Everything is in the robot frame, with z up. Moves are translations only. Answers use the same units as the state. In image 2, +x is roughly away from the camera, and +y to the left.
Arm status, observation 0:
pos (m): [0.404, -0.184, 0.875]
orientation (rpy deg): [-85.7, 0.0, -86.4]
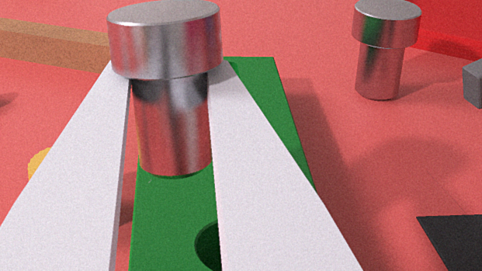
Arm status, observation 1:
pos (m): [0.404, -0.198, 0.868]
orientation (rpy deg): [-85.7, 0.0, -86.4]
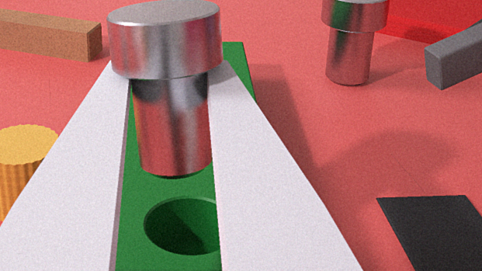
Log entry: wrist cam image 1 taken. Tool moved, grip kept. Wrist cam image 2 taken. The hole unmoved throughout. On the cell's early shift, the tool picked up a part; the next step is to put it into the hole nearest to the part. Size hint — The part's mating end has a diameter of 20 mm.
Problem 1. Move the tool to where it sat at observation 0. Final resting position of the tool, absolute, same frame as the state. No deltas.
[0.404, -0.184, 0.875]

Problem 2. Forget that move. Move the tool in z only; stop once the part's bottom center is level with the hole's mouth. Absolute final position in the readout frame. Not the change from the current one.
[0.404, -0.198, 0.849]

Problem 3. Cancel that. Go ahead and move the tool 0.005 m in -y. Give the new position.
[0.404, -0.203, 0.868]
